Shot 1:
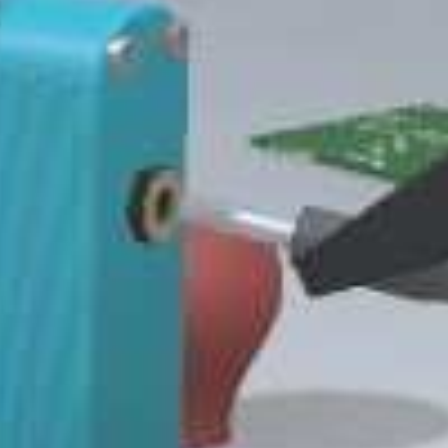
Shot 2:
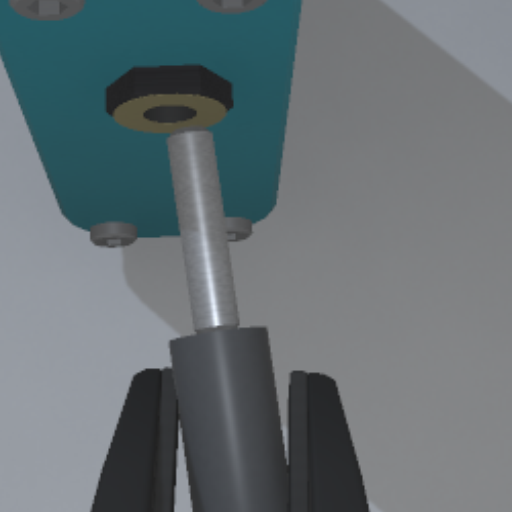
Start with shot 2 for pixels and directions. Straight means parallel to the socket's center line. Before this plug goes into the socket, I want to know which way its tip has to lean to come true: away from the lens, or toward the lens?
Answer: Away from the lens
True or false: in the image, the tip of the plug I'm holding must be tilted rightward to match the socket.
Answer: True
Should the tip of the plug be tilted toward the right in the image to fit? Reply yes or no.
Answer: yes
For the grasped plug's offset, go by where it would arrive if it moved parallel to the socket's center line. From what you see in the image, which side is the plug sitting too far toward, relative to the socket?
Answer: The right
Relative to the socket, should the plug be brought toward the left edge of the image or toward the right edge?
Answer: It should be brought toward the left edge.
